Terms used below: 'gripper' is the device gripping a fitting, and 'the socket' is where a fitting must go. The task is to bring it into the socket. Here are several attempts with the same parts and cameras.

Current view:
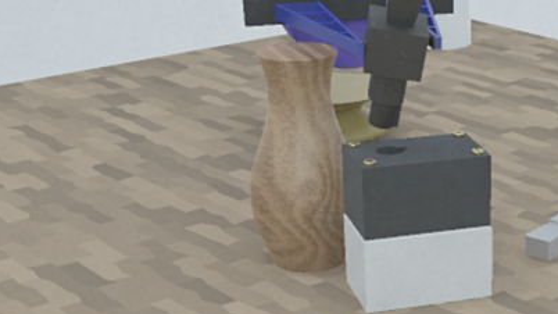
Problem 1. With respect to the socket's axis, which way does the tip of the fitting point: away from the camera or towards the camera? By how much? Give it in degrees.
10° away
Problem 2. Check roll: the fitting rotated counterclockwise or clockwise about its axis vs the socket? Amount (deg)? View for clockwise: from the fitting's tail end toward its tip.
13° clockwise

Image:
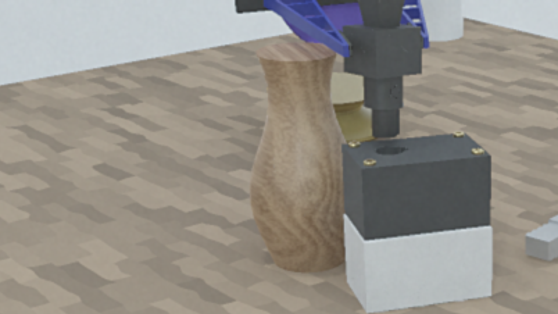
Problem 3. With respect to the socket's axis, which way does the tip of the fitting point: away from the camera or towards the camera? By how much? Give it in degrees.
6° towards
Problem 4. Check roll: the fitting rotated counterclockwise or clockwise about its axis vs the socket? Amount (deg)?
21° counterclockwise

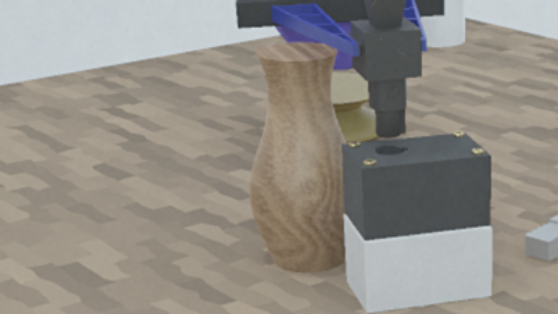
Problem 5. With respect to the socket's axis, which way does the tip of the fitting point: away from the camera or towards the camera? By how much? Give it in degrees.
0°
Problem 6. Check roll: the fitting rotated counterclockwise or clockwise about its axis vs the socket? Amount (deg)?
0°

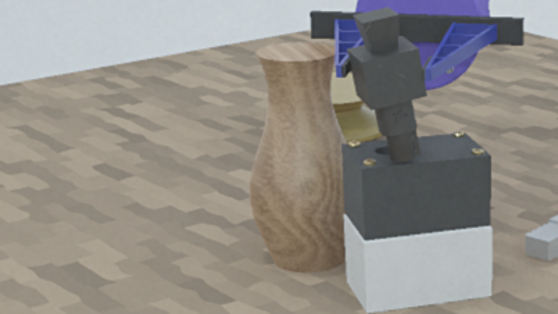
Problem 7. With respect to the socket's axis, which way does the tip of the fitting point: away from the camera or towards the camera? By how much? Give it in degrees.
2° away
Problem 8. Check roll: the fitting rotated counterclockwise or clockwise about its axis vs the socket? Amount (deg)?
0°

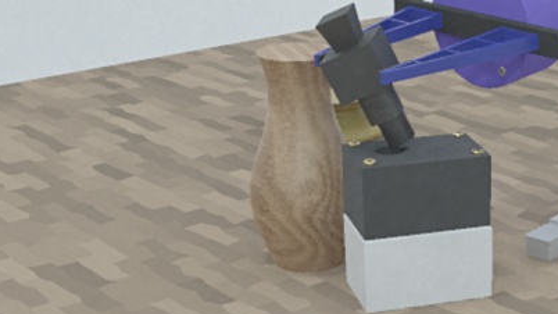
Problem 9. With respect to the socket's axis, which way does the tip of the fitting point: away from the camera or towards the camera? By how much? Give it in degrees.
0°
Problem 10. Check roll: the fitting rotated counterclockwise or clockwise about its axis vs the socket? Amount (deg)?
27° clockwise

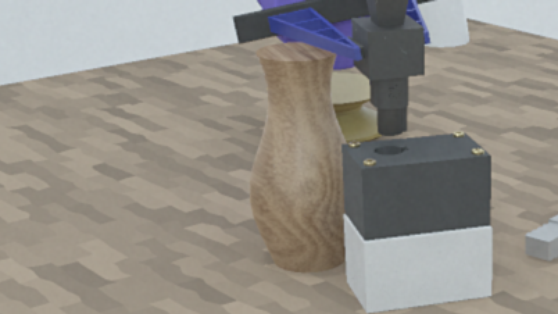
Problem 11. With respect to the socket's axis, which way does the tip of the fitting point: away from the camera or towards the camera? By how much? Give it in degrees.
2° away
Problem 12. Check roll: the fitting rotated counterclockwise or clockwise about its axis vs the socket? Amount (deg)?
2° counterclockwise

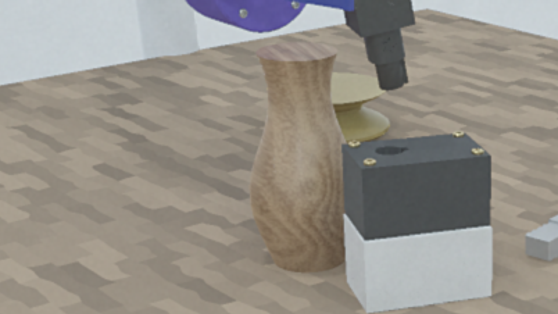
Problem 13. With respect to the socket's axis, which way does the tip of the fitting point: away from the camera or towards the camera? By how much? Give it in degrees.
3° away
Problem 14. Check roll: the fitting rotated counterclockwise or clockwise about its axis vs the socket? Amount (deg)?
1° counterclockwise

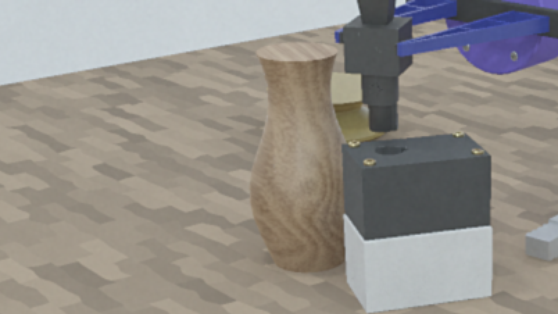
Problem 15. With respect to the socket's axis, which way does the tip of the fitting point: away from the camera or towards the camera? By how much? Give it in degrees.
0°
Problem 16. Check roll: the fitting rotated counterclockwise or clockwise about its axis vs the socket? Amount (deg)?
30° clockwise
